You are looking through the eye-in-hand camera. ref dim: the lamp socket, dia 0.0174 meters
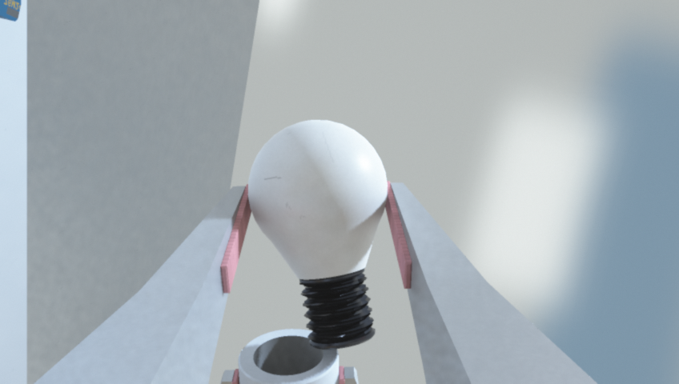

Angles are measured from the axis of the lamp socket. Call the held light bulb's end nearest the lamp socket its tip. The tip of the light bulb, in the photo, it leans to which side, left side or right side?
right

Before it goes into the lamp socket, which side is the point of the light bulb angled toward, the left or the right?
It's angled toward the right.

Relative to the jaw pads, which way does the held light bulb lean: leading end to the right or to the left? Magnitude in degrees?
8° right

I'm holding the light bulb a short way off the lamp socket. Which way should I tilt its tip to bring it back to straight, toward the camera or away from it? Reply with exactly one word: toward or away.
away

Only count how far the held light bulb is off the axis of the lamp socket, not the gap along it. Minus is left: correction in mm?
-13.5 mm

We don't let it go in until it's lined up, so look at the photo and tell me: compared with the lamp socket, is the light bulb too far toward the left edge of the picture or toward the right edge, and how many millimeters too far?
Toward the right edge, 13.5 mm

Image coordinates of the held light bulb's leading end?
(342, 339)

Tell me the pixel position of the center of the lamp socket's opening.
(288, 354)

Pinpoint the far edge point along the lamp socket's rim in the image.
(289, 335)

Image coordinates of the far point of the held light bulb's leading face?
(342, 331)

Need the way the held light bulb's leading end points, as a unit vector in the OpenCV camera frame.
[0.16, 0.99, 0.01]

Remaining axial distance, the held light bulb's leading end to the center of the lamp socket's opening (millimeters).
4.0 mm

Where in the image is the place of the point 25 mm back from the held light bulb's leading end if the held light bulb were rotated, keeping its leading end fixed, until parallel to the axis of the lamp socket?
(341, 245)

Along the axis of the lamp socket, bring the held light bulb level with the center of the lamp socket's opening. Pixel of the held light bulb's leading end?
(342, 353)
